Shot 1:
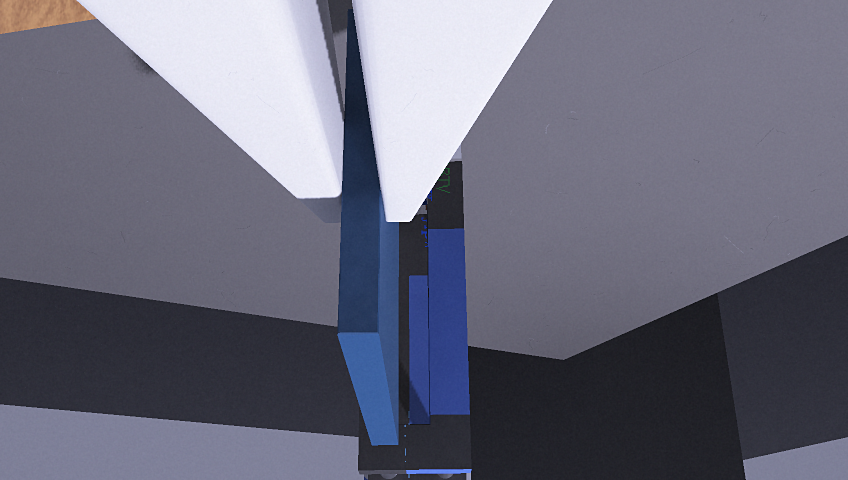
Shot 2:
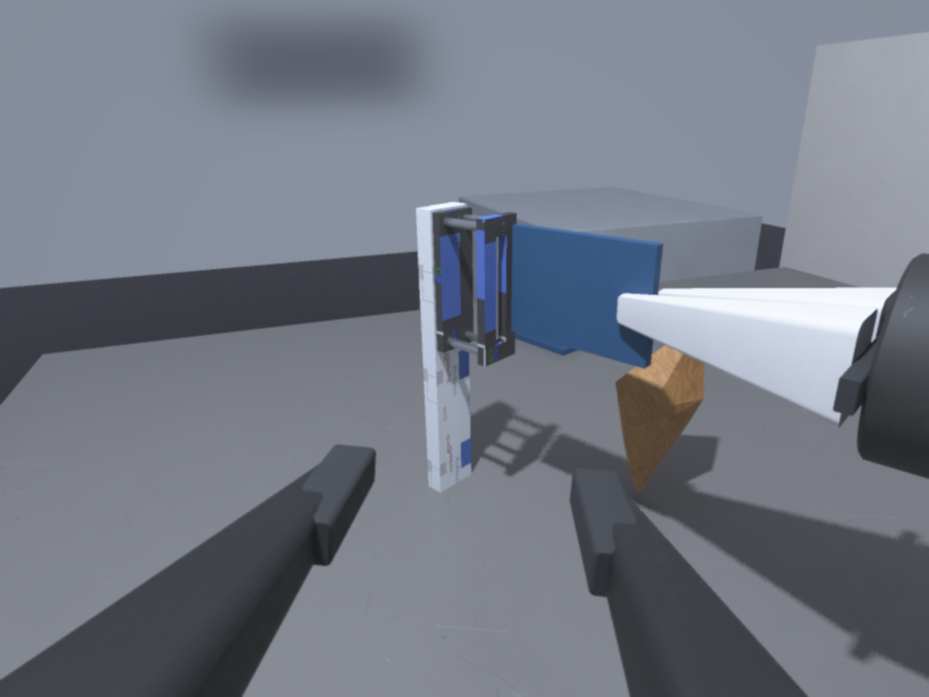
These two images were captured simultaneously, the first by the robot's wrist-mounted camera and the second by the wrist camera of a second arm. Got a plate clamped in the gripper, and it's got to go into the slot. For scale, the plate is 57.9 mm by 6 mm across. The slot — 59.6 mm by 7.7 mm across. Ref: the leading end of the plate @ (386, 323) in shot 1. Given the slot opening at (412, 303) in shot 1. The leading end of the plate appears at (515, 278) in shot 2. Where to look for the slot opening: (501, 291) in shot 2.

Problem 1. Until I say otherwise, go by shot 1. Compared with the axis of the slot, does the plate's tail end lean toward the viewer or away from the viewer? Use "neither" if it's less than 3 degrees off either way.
neither
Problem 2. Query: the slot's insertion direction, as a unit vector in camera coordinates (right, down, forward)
[0.01, 0.41, 0.91]
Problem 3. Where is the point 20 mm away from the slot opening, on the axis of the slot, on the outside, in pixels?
(410, 273)
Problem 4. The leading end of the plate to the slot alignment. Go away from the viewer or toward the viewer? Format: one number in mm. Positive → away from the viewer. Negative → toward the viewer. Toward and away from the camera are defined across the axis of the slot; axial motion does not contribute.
6
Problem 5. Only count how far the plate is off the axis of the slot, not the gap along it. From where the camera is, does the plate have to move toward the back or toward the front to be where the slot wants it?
back
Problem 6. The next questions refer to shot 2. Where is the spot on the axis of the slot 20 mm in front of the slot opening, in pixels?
(530, 298)
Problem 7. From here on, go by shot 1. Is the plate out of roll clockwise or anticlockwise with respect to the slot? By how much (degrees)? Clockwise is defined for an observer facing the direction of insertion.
0 degrees
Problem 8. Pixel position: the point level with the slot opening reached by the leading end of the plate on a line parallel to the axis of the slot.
(387, 329)
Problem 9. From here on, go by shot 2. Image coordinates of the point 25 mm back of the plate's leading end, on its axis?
(553, 286)
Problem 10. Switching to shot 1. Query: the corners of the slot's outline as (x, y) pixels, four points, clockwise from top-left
(397, 196), (426, 195), (429, 423), (396, 424)
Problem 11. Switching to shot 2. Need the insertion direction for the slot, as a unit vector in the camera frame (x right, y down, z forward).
[-0.73, -0.23, 0.65]
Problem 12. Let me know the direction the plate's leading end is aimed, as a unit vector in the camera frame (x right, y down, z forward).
[-0.73, -0.24, 0.65]
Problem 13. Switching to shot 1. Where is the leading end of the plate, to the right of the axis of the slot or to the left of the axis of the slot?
left
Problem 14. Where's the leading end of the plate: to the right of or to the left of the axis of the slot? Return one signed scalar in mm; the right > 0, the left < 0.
-7
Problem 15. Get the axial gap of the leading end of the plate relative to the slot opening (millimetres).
5
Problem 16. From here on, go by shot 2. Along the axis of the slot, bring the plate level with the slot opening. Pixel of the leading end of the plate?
(508, 277)
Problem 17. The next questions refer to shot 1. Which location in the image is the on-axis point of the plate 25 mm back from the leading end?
(380, 285)
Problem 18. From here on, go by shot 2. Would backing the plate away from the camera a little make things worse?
Yes
